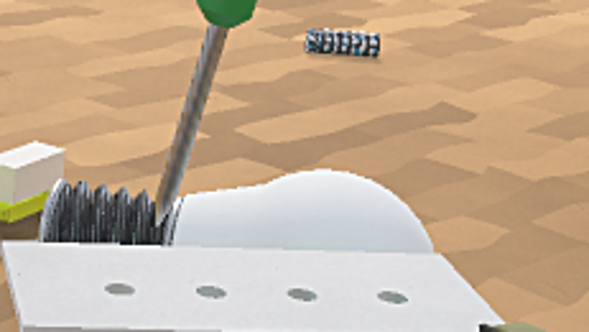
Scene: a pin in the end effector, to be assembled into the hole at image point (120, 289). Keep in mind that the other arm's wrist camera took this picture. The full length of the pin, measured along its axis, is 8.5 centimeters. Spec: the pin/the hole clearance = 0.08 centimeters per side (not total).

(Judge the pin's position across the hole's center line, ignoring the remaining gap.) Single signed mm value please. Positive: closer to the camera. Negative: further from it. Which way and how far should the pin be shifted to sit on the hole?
1.8

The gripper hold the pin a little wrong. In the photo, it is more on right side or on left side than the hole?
Right side

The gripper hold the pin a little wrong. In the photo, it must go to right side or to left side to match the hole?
Left side

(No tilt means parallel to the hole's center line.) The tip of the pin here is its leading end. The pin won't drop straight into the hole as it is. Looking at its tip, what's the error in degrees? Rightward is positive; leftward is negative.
-10.5°

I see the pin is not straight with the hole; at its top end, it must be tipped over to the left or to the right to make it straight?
It must be tipped to the left.

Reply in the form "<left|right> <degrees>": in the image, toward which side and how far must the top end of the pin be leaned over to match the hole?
left 10.5
